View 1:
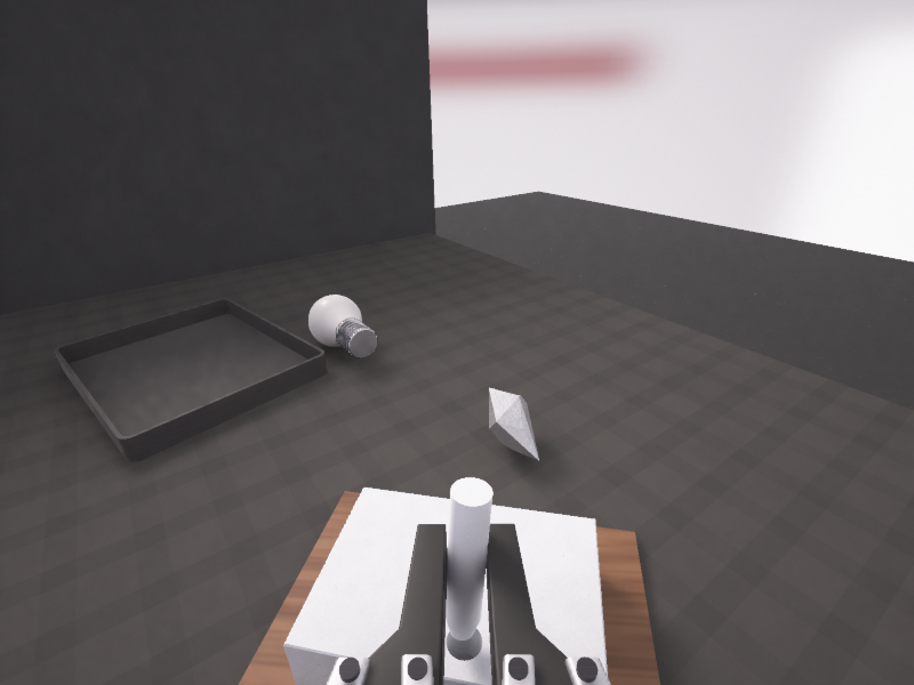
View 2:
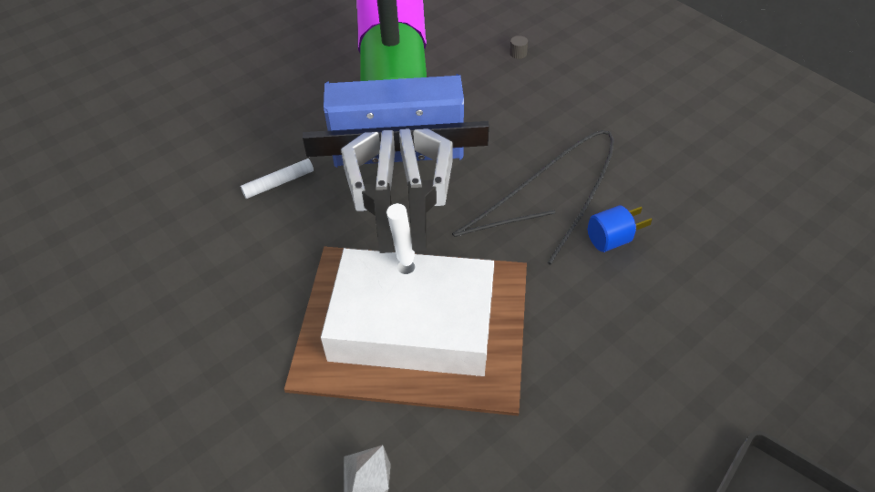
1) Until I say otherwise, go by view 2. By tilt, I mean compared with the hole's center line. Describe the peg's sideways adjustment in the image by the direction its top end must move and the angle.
Right, 3.7°
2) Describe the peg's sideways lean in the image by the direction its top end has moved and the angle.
Left, 3.7°
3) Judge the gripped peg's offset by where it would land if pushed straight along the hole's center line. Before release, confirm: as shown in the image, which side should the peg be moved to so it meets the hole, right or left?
Left
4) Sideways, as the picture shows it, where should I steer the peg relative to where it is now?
Further left
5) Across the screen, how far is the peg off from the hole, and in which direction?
0.8 mm to the right
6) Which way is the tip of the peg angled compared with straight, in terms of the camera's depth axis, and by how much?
Away from the camera, 4.9°
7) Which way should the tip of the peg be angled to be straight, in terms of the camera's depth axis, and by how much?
Toward the camera, 4.9°
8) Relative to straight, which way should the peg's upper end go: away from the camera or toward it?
Its upper end should go away from the camera.
